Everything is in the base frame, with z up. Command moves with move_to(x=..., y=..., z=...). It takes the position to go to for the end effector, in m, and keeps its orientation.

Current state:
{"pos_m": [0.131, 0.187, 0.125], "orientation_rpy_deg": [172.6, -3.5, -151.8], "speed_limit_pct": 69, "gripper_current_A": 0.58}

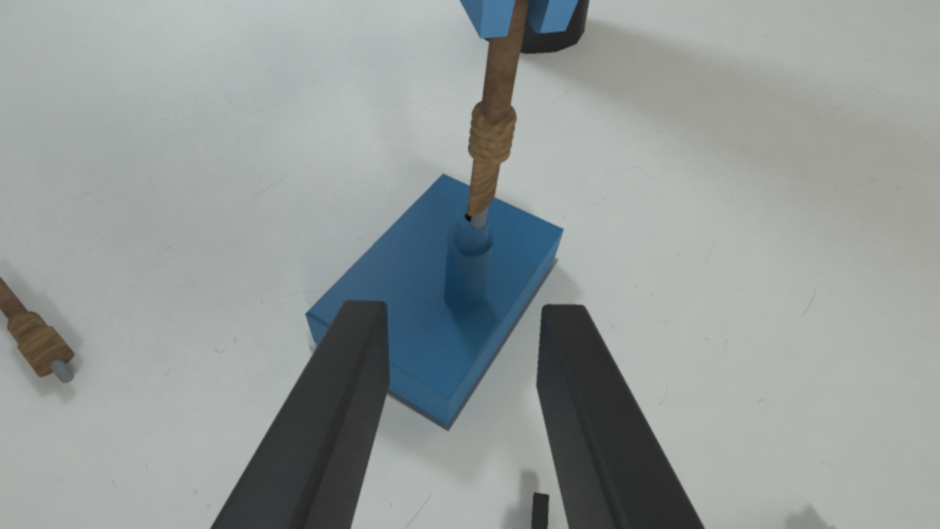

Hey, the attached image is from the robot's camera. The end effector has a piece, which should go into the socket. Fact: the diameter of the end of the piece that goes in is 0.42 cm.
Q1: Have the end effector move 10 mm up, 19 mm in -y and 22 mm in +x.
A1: move_to(x=0.153, y=0.168, z=0.135)
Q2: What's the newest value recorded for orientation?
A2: [172.6, -3.5, -151.8]
